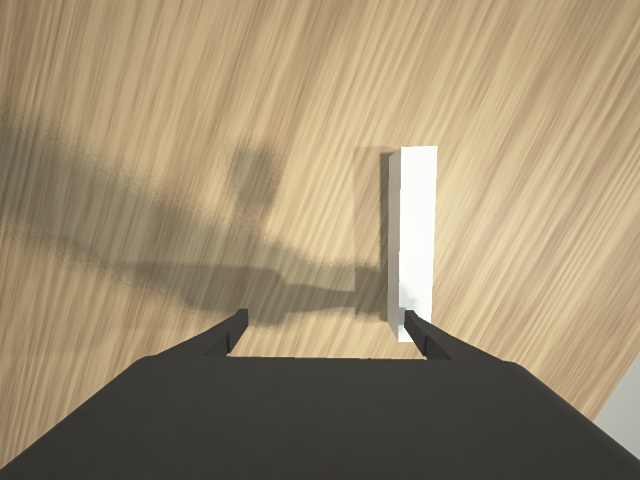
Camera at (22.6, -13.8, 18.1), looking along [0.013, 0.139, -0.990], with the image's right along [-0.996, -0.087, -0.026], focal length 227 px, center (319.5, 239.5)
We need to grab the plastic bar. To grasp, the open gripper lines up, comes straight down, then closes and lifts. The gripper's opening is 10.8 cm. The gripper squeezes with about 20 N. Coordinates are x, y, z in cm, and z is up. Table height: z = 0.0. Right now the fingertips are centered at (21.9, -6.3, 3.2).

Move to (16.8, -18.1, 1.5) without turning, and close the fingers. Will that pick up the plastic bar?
Yes
